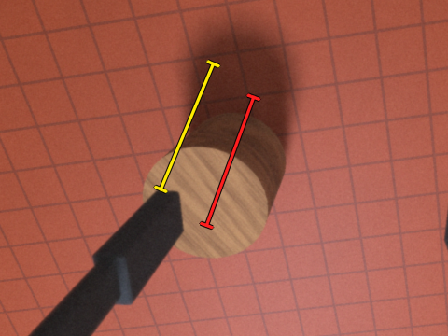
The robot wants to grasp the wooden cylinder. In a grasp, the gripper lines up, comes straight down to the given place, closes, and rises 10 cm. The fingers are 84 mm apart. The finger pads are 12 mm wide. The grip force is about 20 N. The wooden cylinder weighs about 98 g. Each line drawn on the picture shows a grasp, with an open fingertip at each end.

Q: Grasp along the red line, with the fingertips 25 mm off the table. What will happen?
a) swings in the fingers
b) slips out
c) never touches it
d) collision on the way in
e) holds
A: e
